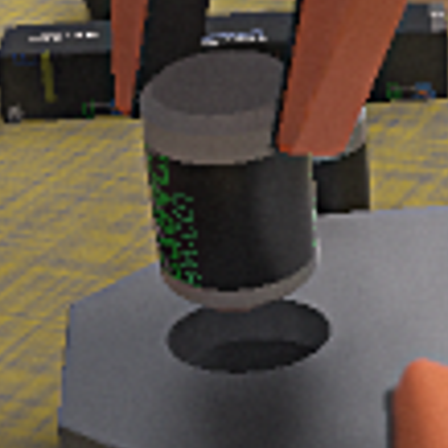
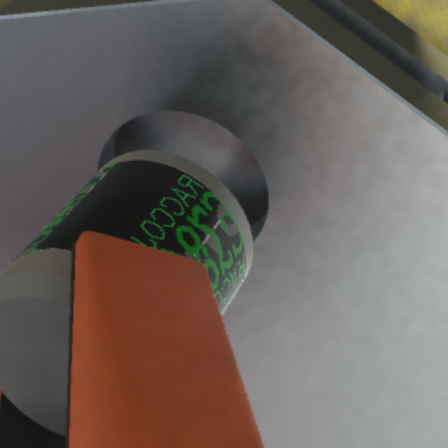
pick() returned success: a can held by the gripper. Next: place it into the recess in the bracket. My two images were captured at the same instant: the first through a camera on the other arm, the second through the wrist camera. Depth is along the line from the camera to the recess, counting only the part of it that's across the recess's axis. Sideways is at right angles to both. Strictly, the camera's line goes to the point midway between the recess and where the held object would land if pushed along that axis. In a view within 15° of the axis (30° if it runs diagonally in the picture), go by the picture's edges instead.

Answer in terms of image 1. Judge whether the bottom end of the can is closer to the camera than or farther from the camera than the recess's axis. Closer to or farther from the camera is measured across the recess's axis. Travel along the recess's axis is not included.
farther
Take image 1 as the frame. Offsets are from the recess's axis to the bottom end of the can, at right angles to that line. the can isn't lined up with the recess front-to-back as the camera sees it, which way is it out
back, away from the camera
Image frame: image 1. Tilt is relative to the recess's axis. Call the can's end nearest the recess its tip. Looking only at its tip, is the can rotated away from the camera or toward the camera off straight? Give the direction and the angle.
Away from the camera, 7.3°
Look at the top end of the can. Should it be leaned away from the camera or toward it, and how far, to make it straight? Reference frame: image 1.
Away from the camera, 7.3 degrees
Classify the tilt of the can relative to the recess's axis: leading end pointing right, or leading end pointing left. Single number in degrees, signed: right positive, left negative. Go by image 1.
0.6
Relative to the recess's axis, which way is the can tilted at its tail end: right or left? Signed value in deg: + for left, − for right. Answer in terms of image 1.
0.6
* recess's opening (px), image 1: (248, 333)
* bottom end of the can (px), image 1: (240, 274)
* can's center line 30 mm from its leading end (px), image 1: (222, 93)
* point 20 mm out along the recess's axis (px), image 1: (238, 211)
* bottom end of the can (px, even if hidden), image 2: (174, 221)
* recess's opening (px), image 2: (180, 190)
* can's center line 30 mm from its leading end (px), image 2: (63, 361)
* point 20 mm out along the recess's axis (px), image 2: (135, 271)
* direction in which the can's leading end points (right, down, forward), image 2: [0.47, -0.47, 0.75]
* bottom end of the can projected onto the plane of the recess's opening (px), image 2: (192, 186)
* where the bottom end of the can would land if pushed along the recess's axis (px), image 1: (245, 328)
